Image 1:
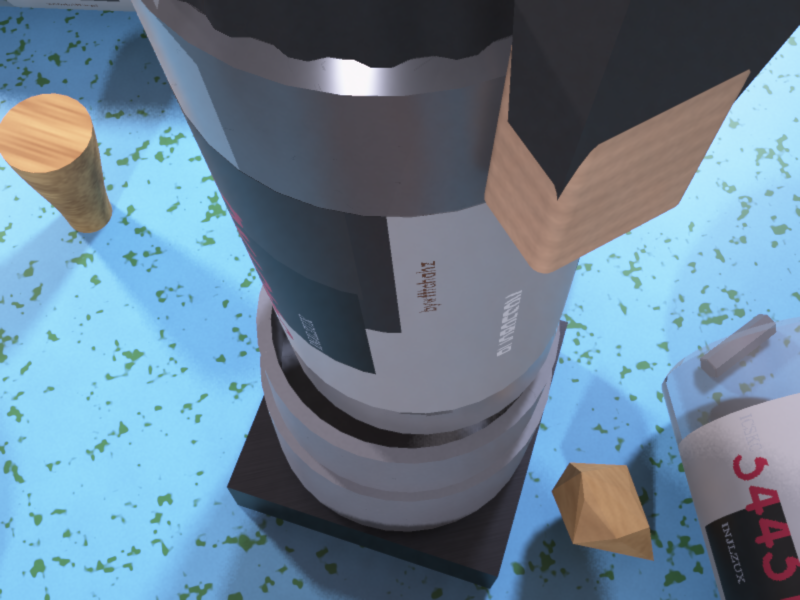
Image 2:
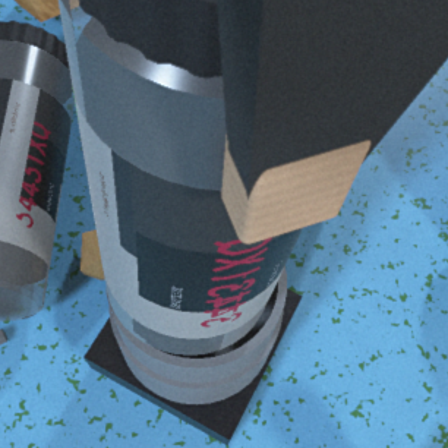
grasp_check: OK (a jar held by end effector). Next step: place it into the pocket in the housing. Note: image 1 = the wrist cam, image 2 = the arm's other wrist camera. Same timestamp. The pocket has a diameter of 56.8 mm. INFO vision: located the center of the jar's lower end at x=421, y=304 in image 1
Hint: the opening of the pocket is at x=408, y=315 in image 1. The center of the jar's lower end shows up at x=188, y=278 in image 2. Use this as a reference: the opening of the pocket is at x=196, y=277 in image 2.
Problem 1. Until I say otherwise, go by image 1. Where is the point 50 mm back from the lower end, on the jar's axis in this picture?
x=414, y=190
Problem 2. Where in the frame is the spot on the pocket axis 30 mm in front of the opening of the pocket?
x=411, y=248
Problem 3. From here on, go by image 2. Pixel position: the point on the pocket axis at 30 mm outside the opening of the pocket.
x=197, y=240
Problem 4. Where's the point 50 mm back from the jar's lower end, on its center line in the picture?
x=199, y=200
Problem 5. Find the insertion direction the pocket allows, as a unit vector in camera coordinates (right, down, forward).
[-0.02, 0.42, 0.91]
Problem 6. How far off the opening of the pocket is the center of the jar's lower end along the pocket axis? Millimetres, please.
2 mm
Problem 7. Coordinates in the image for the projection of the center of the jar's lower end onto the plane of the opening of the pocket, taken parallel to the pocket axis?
x=188, y=280
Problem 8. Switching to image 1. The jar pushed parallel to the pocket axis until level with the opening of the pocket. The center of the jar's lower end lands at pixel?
x=421, y=308
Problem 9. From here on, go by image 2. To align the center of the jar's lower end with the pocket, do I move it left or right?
Right
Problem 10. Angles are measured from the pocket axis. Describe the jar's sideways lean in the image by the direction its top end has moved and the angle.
Right, 4°
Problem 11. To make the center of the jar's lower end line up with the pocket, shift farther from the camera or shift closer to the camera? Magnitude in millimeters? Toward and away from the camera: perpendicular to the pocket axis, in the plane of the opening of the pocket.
Farther, 1 mm
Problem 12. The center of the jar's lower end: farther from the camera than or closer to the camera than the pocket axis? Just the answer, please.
Closer
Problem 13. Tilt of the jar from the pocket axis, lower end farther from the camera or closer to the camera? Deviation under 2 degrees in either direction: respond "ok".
Closer
